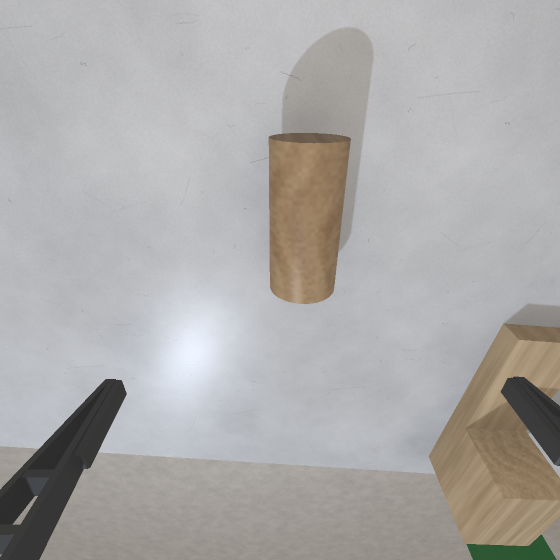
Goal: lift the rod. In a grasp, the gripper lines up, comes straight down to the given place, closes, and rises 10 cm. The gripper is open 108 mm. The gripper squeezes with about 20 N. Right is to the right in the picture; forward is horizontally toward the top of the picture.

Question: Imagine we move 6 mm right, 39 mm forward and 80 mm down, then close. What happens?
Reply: It's held firmly, and lifts cleanly.

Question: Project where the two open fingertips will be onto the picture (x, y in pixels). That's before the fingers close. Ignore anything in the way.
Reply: [190, 180] and [437, 179]

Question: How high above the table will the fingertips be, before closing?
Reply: 15 mm

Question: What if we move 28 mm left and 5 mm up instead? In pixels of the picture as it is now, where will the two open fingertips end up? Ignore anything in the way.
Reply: [15, 400] and [412, 398]

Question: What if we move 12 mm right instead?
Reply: [166, 384] and [544, 382]

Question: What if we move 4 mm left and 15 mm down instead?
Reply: [131, 349] and [462, 347]

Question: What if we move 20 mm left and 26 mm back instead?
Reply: [84, 442] and [415, 440]

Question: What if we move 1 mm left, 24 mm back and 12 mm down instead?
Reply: [154, 406] and [456, 404]
